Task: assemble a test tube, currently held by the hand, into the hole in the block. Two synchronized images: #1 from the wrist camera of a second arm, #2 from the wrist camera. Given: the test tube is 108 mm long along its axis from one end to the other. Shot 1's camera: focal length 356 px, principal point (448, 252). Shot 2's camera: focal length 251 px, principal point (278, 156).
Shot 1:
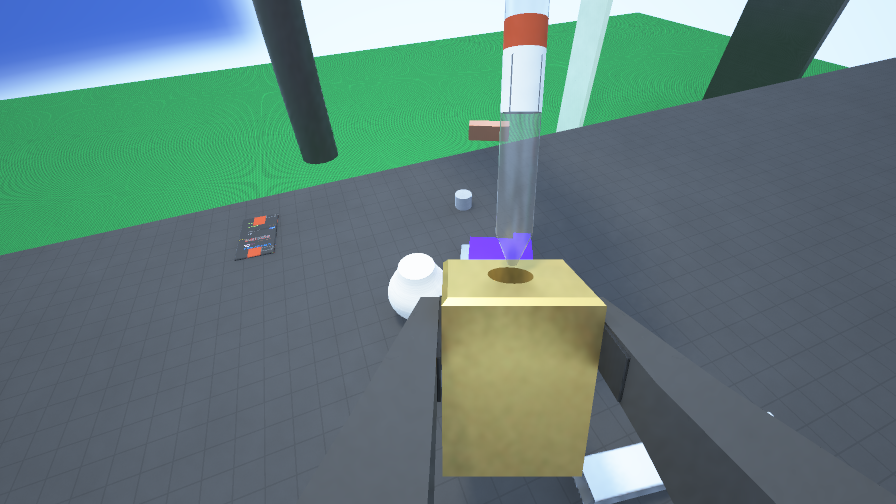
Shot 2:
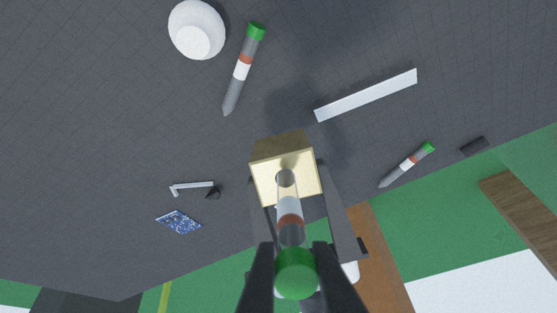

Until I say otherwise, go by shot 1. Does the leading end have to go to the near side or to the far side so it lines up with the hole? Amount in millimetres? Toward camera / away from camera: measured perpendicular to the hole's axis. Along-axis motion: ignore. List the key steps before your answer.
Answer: Shot 1: leading end at (512, 264), hole at (510, 274)
Shot 2: leading end at (285, 170), hole at (285, 178)
Let g be the gap along the axis, d the offset away from shot 1's camera, and s the offset to the right in shot 1
s ≈ 0.4 mm
In shot 1 it looks 4.0 mm out along the axis: 0.93 g + 0.36 d = 4.0
In shot 2 it looks -5.7 mm out along the axis: 0.4 g - 0.92 d + 0.02 s = -5.7
Solving: g = 1.6 mm, d = 6.9 mm
Answer: 6.9 mm to the near side
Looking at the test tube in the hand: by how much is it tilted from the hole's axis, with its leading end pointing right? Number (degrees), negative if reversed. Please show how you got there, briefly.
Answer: Leading end at (512, 264)
50 mm back along its center line: (520, 123)
If it were straight, that would be at (520, 123)
The difference has a component of 0.0 px left
At about 3.05 px/mm, that's 0.0 / 3.05 = 0.0 mm
Its back end leans asin(0.0 / 50) = 0° that way
Answer: 0
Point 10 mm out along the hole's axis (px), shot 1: (511, 248)
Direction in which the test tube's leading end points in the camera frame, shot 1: [0.00, 0.95, 0.30]
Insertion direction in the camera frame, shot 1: [0.00, 0.95, 0.30]
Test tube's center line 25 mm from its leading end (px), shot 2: (286, 184)
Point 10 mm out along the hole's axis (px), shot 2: (285, 183)
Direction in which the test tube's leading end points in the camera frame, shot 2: [-0.01, -0.32, 0.95]
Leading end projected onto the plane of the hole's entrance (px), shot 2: (285, 170)
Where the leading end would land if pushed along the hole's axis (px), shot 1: (511, 268)
